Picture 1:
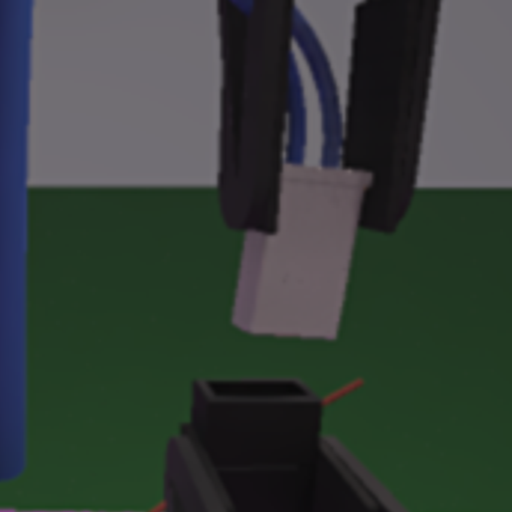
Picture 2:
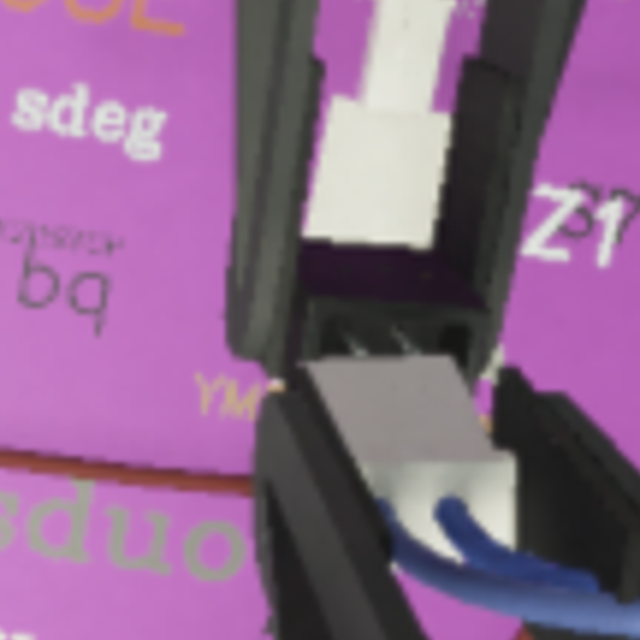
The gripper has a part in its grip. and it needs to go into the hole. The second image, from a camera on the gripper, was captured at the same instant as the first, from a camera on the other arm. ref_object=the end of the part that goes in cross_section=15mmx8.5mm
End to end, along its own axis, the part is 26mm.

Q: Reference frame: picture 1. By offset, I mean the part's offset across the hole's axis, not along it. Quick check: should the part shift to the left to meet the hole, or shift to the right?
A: It should shift to the left.
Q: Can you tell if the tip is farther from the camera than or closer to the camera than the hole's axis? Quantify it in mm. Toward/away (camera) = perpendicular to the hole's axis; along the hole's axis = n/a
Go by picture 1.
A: 1.9 mm farther
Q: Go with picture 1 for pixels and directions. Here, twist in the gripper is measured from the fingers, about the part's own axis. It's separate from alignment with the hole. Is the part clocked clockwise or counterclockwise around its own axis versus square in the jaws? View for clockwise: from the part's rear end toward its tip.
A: Counterclockwise
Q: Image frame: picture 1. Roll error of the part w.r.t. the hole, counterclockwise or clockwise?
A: Counterclockwise
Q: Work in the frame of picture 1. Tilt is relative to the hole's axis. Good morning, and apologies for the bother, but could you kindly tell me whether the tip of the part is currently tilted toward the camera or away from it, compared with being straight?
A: Toward
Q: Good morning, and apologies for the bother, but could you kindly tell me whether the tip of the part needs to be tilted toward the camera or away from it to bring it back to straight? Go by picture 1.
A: Away
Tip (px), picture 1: (282, 331)
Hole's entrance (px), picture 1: (256, 388)
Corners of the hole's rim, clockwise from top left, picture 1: (204, 381), (293, 380), (310, 395), (215, 396)
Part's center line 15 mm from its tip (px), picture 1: (298, 239)
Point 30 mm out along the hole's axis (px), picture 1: (270, 204)
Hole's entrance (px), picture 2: (392, 360)
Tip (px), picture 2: (374, 397)
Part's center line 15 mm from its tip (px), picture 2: (395, 458)
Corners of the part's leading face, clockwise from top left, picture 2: (296, 359), (453, 354), (451, 435), (297, 440)
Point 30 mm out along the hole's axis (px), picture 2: (473, 474)
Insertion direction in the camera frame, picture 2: [-0.01, -0.34, 0.94]
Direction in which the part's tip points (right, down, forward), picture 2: [0.08, -0.36, 0.93]
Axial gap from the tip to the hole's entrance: 9.4 mm
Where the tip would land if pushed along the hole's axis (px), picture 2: (353, 365)
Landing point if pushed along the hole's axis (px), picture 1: (278, 386)
